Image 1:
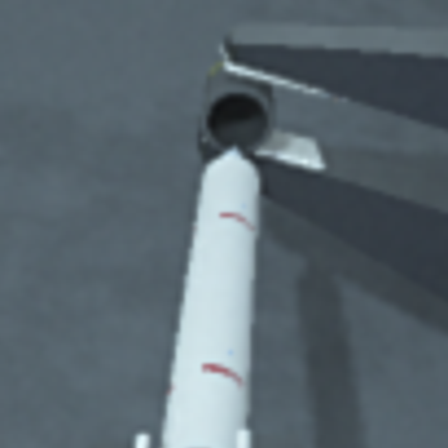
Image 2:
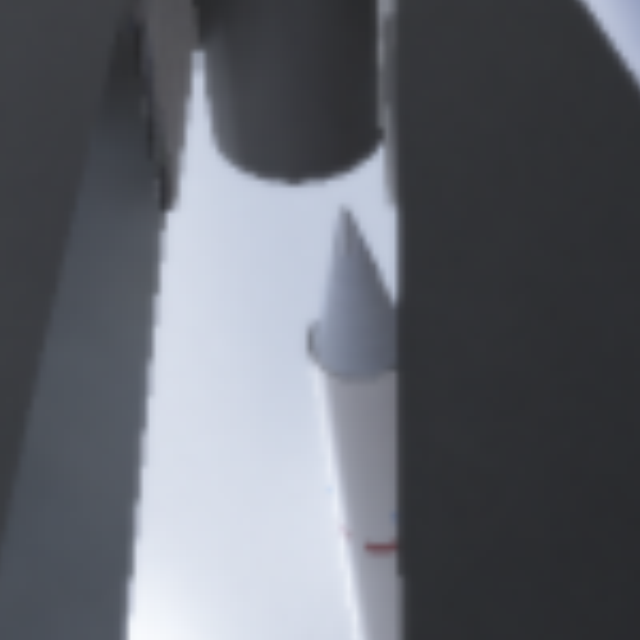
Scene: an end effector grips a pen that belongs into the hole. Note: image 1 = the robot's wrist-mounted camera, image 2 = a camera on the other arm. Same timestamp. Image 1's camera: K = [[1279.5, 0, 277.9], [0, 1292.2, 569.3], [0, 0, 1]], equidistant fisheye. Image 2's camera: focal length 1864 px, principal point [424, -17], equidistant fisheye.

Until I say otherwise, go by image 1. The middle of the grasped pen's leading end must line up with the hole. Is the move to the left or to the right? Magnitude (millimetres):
right, 0.3 mm

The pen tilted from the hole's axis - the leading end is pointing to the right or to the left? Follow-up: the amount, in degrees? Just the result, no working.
right, 1 degree

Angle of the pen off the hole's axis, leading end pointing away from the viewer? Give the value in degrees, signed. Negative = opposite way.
-1

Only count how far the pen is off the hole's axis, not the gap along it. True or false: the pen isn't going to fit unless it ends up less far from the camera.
True

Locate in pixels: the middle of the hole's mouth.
[237, 121]

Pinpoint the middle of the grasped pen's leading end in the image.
[234, 150]

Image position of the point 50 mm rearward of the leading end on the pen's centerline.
[223, 254]

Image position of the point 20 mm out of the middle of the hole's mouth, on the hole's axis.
[235, 152]

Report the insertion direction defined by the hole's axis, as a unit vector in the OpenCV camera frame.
[-0.01, -0.59, 0.81]

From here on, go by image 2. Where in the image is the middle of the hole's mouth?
[301, 123]

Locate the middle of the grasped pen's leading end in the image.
[344, 210]

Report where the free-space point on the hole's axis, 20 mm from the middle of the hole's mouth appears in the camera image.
[317, 285]

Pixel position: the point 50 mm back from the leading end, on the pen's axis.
[385, 532]

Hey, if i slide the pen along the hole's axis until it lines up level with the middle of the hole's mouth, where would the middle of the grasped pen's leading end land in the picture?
[337, 125]

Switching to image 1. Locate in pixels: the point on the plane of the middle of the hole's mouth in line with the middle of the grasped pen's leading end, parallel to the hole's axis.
[235, 135]
